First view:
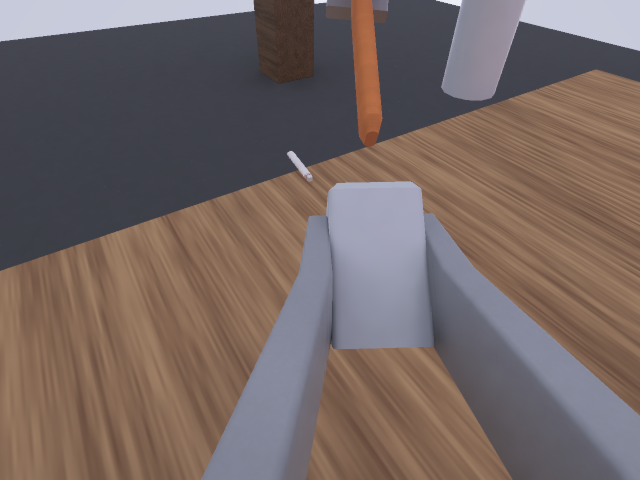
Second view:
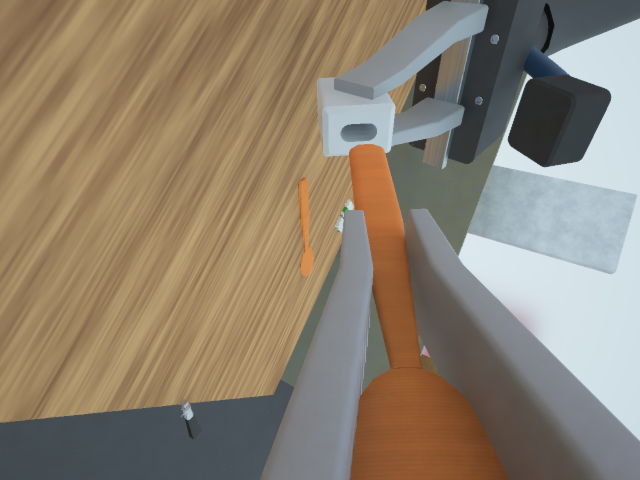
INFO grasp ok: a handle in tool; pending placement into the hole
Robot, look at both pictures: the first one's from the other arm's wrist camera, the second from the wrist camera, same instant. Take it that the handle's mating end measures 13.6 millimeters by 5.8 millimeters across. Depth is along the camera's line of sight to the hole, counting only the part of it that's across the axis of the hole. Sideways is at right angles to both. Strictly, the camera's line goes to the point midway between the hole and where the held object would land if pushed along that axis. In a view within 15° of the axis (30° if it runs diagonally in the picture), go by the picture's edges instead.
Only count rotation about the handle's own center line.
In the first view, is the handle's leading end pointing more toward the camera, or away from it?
Toward
